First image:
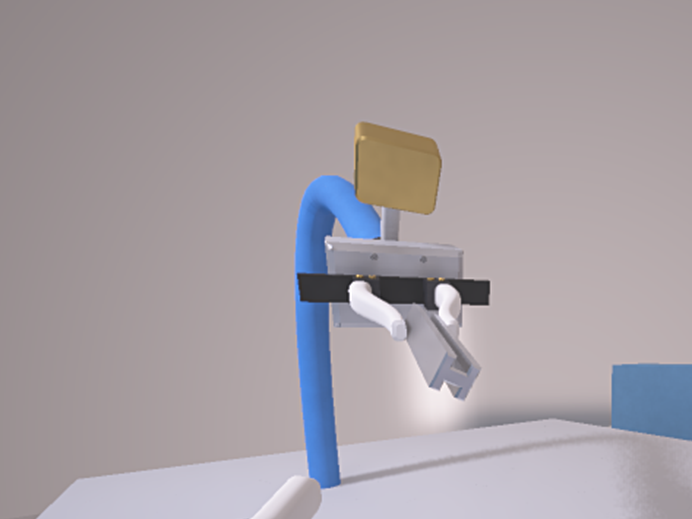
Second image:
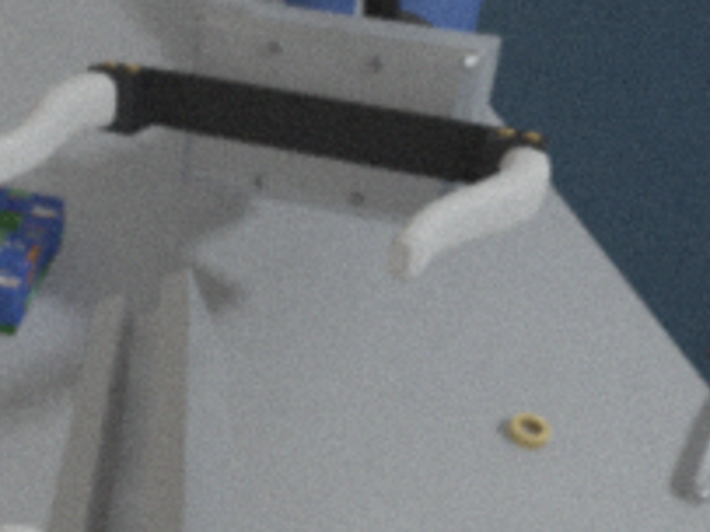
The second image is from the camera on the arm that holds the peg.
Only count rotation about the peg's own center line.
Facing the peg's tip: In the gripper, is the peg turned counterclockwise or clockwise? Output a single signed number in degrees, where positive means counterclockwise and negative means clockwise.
-26

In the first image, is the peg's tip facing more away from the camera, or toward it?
Toward
